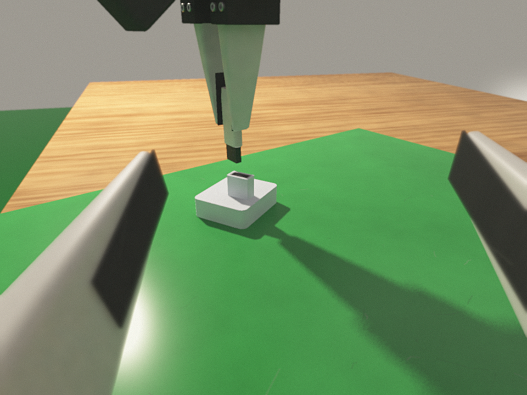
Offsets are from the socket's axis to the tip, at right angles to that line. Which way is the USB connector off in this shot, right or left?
It's off to the left.

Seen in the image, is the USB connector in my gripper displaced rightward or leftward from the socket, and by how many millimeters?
Leftward, 4 mm

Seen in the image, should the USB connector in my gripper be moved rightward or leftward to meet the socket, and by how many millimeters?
Rightward, 4 mm

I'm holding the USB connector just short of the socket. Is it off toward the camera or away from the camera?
It's off away from the camera.

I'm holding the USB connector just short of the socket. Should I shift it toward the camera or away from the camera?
I should shift it toward the camera.

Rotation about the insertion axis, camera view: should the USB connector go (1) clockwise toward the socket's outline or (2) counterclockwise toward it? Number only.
2
